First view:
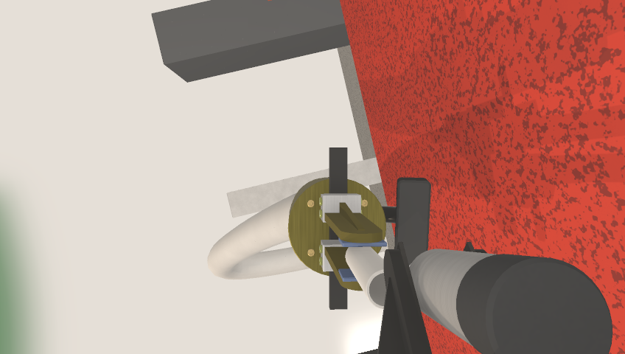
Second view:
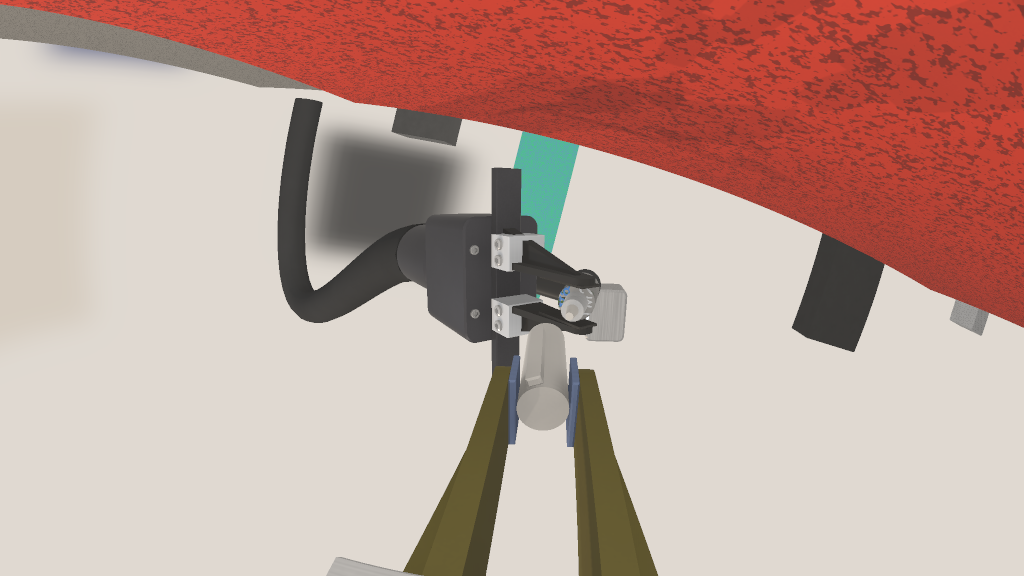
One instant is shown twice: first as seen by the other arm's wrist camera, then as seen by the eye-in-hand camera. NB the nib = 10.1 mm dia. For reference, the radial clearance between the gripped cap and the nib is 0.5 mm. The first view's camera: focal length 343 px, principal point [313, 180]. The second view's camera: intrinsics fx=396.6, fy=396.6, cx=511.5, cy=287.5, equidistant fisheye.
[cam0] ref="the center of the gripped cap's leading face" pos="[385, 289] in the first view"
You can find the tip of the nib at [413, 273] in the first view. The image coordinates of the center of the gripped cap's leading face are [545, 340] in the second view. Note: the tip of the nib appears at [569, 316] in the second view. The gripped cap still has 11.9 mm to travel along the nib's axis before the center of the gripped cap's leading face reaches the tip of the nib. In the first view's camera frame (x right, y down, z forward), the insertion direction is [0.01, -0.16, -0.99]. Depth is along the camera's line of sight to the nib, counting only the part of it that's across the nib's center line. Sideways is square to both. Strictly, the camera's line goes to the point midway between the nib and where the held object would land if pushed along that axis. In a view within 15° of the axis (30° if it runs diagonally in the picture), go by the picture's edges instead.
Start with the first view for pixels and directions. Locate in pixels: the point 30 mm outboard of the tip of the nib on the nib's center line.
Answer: [390, 265]

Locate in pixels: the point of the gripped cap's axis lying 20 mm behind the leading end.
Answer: [371, 271]

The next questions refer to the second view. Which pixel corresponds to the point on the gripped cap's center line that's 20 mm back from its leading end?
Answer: [544, 365]

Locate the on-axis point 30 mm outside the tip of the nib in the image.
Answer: [555, 343]

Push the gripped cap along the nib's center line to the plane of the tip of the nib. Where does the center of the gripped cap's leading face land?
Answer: [552, 329]

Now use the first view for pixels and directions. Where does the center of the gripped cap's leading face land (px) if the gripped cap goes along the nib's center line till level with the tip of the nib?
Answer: [394, 295]

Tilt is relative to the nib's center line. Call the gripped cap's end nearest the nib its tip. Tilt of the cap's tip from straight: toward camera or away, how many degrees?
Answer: Away, 7°

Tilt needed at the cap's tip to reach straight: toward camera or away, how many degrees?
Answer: Toward, 7°

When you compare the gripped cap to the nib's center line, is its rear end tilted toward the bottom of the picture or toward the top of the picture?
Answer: up

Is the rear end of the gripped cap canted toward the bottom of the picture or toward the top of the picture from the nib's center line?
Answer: up

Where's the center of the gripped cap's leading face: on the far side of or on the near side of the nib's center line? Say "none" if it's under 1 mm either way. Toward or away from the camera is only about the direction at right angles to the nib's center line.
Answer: near side

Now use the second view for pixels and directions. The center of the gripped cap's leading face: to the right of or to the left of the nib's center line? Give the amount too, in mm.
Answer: left, 3.3 mm

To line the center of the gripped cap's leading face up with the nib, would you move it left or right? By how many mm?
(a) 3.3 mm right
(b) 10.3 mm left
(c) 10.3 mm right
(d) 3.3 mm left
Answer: a

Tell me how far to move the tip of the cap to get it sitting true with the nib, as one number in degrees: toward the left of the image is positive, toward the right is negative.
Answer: -11°

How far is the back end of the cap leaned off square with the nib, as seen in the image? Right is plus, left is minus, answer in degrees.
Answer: 11°
